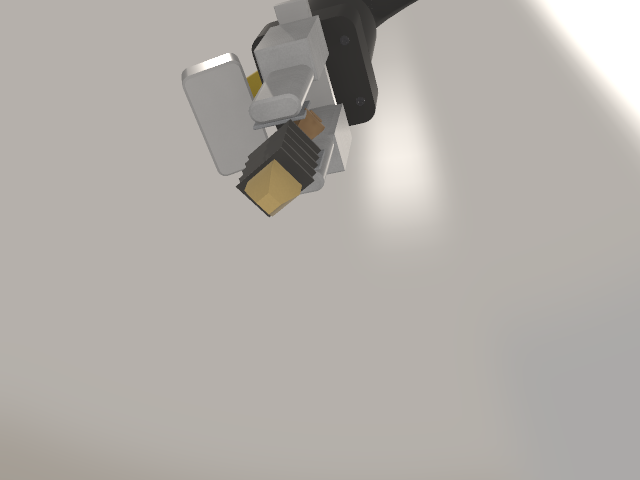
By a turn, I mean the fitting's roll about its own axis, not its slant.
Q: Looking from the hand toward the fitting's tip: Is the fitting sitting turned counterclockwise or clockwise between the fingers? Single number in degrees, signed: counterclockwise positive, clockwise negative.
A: -28
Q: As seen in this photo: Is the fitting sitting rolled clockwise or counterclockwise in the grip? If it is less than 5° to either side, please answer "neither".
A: counterclockwise
